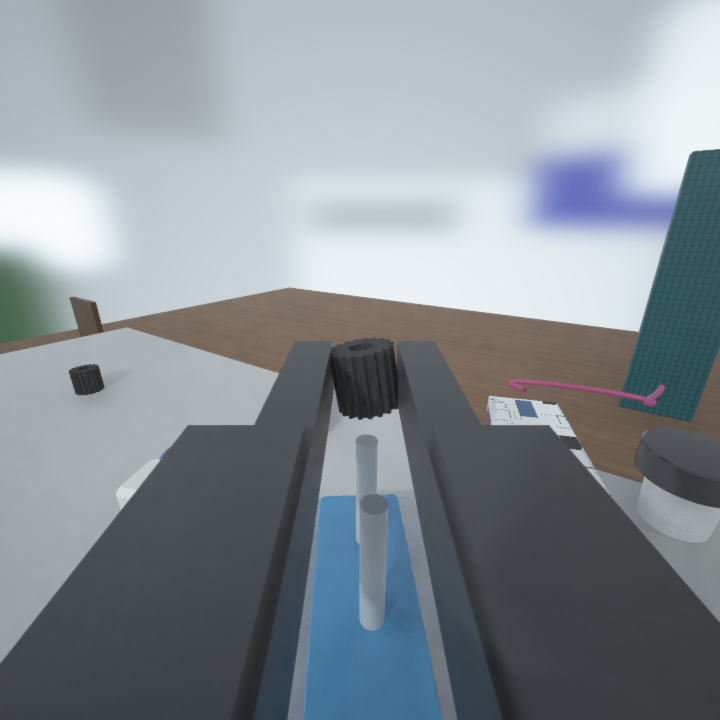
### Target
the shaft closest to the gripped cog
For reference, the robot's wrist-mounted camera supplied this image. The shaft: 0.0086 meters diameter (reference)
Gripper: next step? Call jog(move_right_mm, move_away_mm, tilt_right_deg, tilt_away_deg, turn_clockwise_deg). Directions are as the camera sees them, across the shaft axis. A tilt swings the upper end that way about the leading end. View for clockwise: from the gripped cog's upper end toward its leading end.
jog(-1.0, -1.4, 9, -2, 0)
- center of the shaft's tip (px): (366, 440)
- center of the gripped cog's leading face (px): (369, 404)
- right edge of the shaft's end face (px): (377, 440)
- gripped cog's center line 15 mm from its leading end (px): (363, 367)
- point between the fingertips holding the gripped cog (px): (364, 366)
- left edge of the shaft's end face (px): (355, 440)
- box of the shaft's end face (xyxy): [355, 434, 377, 446]
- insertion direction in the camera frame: [0.00, 0.93, 0.36]
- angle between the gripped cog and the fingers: 94.7 degrees
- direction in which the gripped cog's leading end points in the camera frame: [0.15, 0.94, 0.31]
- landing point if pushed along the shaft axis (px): (369, 438)
